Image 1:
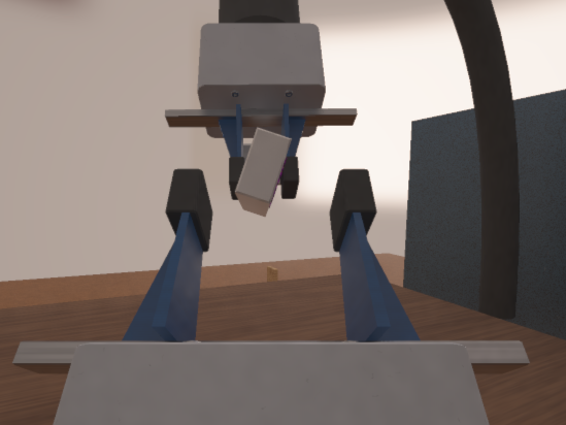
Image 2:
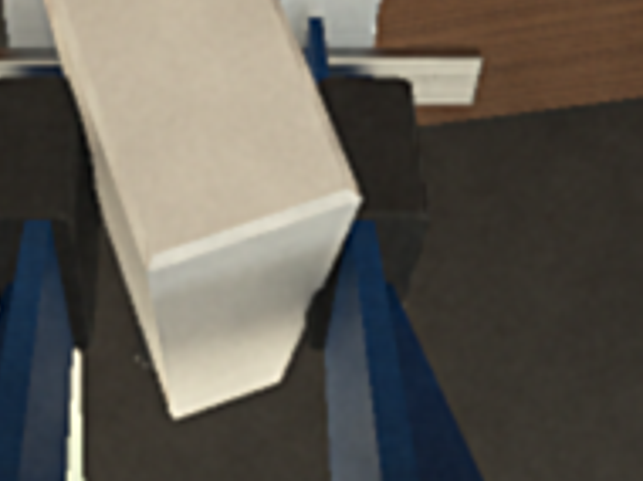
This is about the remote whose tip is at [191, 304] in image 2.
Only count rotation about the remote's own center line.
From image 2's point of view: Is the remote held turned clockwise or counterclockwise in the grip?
Counterclockwise
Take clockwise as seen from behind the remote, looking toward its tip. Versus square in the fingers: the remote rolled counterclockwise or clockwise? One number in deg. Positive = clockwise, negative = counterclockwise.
-20
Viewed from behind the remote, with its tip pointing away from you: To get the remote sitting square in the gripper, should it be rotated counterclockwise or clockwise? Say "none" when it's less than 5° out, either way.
Clockwise
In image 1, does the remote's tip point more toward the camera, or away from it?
Toward
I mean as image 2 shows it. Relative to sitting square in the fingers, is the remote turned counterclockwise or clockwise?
Counterclockwise
